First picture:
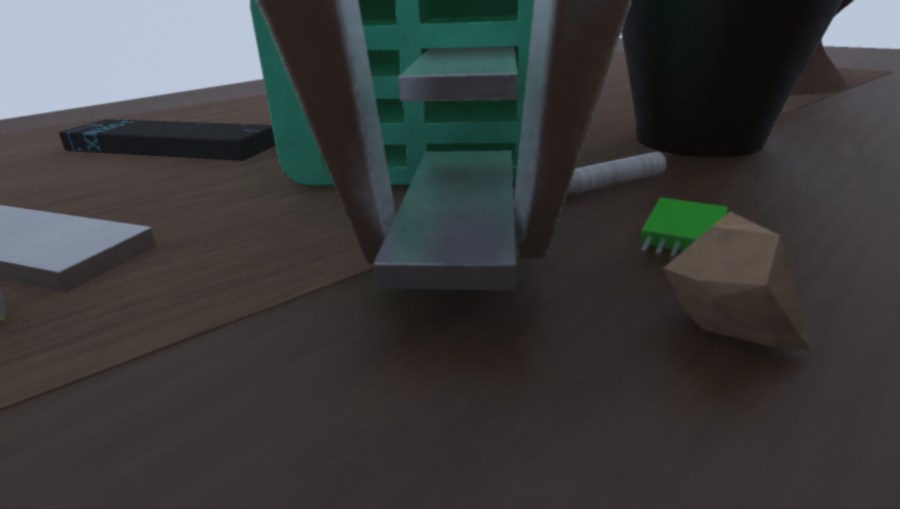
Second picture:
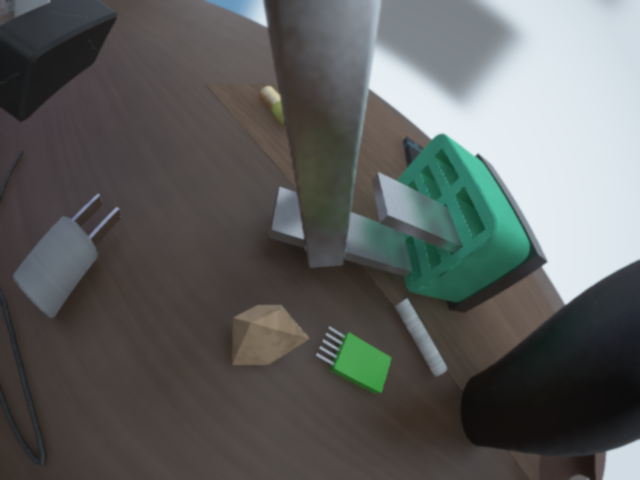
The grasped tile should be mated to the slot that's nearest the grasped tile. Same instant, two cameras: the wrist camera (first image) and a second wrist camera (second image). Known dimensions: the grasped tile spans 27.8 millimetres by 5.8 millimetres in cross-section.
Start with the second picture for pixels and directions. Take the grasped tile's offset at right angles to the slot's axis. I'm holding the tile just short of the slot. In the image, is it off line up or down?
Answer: up

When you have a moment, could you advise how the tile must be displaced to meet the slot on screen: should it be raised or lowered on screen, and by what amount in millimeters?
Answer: Lowered, 1 mm
